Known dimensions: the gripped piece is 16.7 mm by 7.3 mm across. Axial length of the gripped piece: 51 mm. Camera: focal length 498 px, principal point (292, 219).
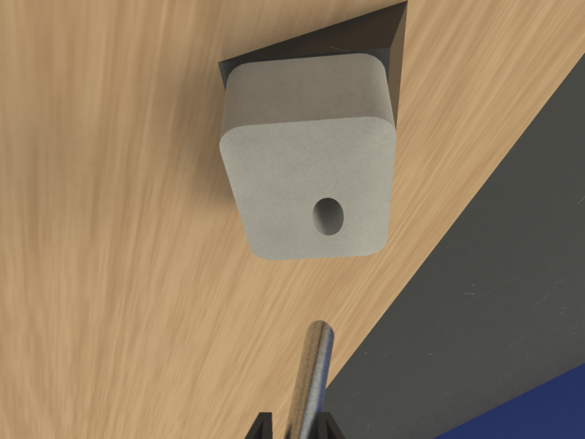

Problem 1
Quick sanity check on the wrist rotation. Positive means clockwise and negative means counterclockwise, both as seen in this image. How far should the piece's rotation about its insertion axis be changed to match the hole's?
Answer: -6°
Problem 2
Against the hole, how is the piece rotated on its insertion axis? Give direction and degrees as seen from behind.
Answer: Clockwise 6°
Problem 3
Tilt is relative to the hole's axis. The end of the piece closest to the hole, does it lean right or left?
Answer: It leans right.
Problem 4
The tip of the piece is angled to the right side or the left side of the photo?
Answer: It is angled to the right side.
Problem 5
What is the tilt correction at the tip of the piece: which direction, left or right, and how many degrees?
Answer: Left, 12°
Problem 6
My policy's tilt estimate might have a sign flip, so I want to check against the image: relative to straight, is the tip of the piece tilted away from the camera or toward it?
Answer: The tip is tilted away from the camera.
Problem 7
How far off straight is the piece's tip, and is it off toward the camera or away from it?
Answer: 3°, away from the camera
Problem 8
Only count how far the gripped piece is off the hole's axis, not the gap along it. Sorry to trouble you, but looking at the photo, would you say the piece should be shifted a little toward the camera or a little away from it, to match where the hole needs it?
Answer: toward
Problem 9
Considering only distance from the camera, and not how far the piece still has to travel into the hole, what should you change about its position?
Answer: Move it closer to the camera
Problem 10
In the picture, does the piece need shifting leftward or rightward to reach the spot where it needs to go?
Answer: It needs shifting rightward.
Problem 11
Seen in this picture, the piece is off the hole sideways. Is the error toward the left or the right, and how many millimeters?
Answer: Toward the left, 3.5 mm
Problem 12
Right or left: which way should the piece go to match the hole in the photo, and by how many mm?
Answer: Right, 3.5 mm
